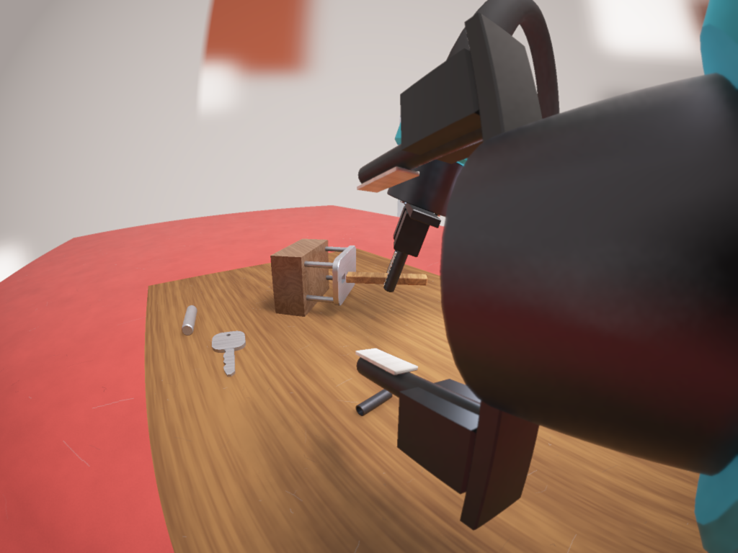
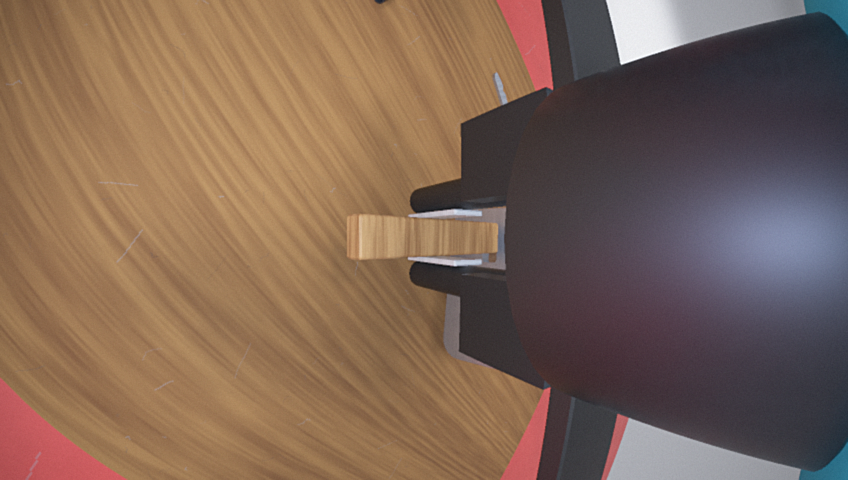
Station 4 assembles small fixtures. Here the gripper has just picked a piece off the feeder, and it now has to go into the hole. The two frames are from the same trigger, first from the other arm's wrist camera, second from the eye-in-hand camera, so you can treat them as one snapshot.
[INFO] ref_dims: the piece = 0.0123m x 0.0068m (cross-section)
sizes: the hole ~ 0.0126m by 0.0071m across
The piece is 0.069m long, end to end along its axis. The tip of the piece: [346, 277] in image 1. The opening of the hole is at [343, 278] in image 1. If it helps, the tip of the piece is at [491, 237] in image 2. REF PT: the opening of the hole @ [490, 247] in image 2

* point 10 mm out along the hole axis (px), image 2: [477, 245]
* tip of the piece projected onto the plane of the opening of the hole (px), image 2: [496, 238]
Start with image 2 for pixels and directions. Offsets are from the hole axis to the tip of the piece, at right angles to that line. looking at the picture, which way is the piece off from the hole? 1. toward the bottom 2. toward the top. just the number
2
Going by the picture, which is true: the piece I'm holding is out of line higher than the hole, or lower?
higher
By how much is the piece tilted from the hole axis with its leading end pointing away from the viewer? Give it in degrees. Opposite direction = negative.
1.1
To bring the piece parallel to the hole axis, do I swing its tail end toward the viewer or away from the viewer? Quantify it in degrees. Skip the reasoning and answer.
away, 1.1°
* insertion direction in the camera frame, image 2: [0.68, 0.10, 0.73]
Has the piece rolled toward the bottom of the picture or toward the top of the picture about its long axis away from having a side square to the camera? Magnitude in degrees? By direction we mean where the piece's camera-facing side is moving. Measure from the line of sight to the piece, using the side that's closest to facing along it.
0.0°
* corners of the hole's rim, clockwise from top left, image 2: [484, 233], [498, 233], [496, 262], [482, 261]
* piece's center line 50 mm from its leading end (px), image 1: [404, 279]
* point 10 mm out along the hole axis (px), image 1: [354, 279]
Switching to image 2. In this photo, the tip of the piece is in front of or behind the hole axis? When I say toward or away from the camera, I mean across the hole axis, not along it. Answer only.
in front
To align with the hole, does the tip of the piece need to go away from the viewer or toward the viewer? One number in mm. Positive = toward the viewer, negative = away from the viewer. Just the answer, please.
-2.4
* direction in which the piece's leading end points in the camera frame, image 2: [0.68, 0.00, 0.73]
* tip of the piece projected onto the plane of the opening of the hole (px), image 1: [342, 276]
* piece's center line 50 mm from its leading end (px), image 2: [404, 237]
